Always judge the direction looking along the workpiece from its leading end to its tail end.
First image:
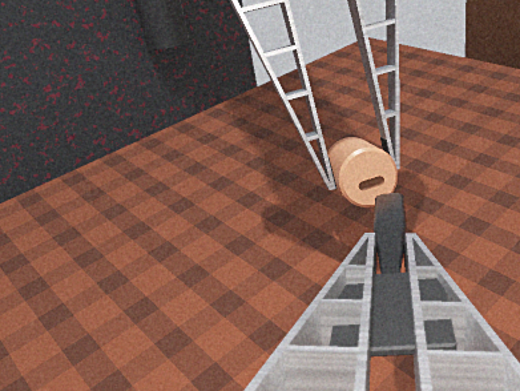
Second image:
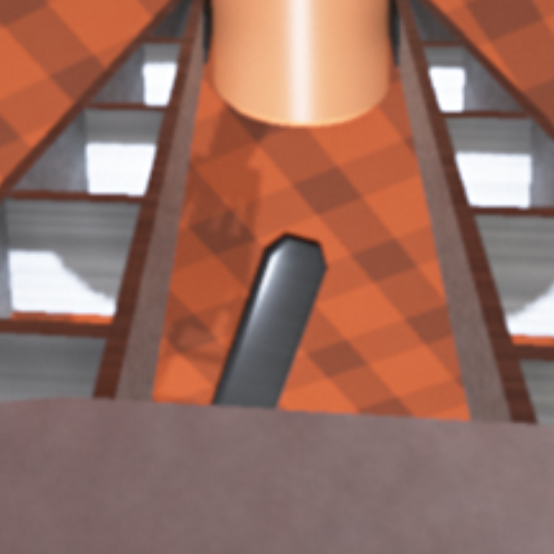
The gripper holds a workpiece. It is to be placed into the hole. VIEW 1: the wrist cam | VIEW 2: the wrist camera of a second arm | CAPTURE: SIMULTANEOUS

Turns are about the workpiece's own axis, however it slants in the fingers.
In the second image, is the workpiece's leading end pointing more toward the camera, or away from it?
Toward
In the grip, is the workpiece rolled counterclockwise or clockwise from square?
Clockwise
